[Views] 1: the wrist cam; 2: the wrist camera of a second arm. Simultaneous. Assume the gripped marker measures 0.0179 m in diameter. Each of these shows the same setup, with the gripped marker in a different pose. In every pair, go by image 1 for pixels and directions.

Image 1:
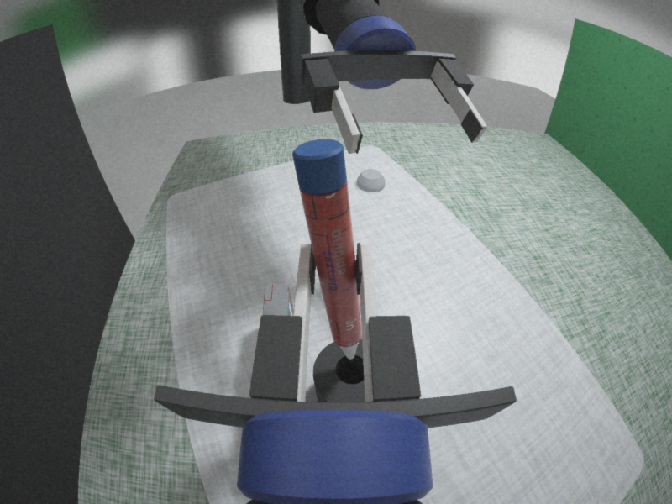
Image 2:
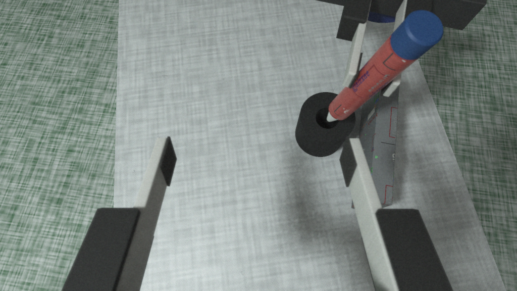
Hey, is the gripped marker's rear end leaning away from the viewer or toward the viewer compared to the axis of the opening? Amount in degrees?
5° away
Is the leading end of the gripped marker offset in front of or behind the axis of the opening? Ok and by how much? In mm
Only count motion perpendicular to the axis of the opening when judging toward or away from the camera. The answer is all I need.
5 mm behind
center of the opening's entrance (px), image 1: (351, 369)
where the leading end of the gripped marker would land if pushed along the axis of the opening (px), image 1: (351, 362)
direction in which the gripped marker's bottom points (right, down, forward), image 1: [0.12, 0.75, 0.65]

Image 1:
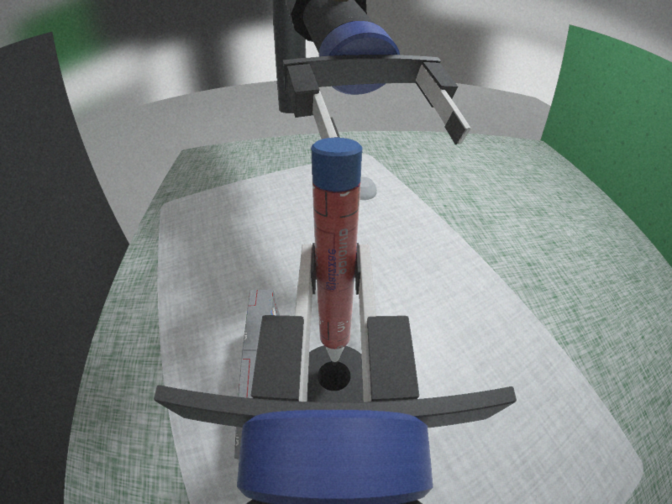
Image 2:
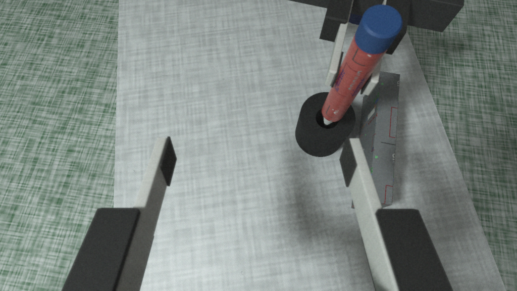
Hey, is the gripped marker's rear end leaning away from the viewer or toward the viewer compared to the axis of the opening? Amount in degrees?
5° away
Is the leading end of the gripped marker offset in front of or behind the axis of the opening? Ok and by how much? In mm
8 mm behind
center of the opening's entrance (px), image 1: (334, 375)
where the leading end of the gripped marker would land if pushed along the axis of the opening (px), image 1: (334, 365)
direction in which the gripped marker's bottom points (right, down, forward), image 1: [-0.01, 0.77, 0.64]
